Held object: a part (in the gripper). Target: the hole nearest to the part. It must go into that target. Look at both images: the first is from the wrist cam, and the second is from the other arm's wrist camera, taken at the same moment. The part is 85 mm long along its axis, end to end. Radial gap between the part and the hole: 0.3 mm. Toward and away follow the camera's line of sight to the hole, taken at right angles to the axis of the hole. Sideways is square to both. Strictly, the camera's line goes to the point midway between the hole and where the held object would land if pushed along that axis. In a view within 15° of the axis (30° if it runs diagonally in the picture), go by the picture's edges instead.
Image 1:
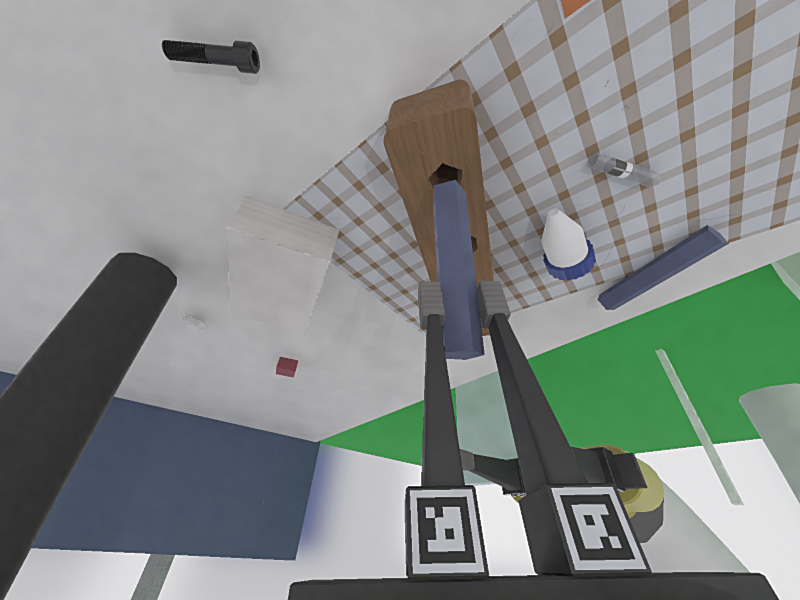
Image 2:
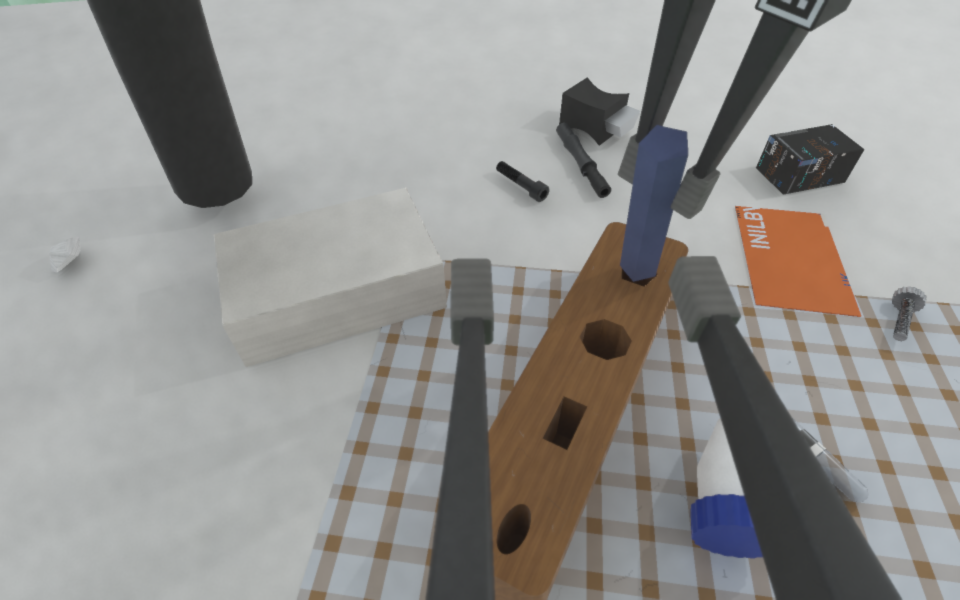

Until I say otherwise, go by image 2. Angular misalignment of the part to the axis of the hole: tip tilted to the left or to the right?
Right

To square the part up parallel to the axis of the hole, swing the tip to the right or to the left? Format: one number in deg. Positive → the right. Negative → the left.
-2

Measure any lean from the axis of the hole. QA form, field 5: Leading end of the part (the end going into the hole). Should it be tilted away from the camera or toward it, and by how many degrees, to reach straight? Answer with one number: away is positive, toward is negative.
-15°

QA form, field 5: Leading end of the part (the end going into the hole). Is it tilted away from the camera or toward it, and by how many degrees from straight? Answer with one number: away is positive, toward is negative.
15°

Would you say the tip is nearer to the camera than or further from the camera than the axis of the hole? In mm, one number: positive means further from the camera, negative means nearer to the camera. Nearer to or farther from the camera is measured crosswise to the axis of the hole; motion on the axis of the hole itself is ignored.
-3

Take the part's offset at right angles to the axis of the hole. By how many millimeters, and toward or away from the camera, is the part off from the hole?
3 mm toward the camera.
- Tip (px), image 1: [447, 192]
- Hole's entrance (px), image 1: [446, 180]
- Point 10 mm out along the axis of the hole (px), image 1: [446, 191]
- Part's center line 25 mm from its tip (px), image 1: [451, 233]
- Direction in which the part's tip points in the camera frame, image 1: [0.00, -0.92, 0.40]
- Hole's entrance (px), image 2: [637, 272]
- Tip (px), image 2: [639, 266]
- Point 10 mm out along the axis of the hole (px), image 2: [642, 257]
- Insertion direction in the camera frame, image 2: [0.02, 0.67, 0.74]
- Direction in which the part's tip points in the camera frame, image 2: [0.15, 0.47, 0.87]
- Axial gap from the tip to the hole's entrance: 7 mm
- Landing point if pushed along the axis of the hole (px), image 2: [636, 275]
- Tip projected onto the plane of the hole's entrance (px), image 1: [447, 185]

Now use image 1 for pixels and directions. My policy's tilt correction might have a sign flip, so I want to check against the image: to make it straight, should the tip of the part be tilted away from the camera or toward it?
The tip should be tilted away from the camera.

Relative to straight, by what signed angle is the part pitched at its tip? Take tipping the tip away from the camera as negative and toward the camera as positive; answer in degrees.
+15°
